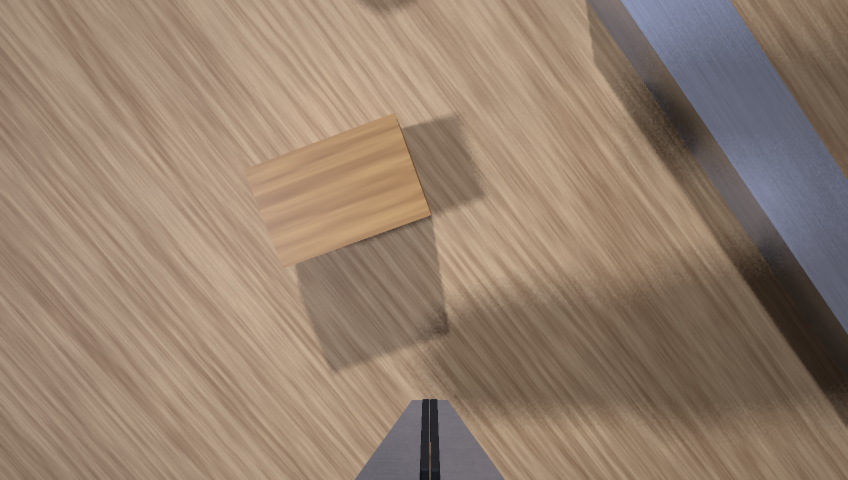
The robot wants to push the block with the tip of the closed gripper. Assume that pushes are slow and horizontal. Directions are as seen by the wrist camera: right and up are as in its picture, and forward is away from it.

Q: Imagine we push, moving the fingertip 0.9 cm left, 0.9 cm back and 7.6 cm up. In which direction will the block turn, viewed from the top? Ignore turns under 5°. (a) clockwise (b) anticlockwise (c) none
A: b

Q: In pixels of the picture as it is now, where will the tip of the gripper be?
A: (398, 168)
